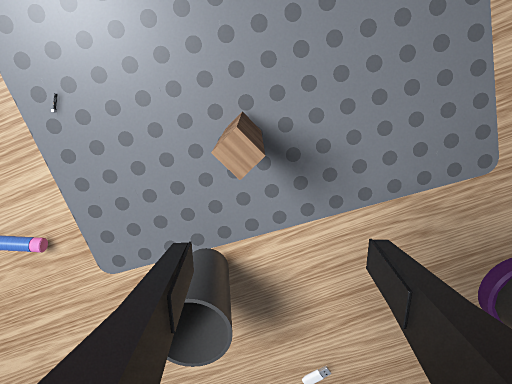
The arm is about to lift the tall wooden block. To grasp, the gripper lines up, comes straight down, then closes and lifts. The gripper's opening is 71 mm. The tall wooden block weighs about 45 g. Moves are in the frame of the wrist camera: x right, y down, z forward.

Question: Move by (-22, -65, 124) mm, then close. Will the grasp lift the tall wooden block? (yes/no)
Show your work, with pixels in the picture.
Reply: Open fingertips: (195, 142) and (285, 141)
Their height above the table: 74 mm
Way in: clear.
The fingers overlap it by 47 mm from their tips.
Width at the pads: 35 mm
Once gripped, the pads press on it head-on.
Weight: about 45 g
Center of mass: (241, 139), 0 mm horizontally from the middle of where it's gripped
The pads can hold that.
Answer: yes
